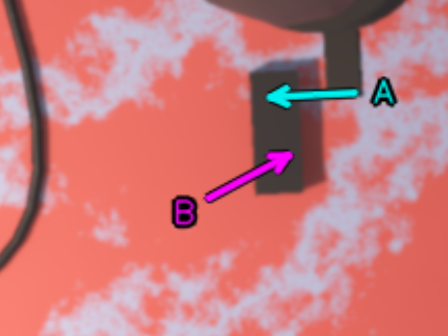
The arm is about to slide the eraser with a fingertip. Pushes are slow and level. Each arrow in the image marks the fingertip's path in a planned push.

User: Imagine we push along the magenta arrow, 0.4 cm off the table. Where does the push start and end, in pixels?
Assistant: From [208, 198] to [288, 155]

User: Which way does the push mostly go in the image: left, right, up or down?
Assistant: right

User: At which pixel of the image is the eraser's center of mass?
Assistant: [276, 131]

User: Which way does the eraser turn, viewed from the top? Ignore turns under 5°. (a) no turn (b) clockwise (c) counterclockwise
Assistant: c
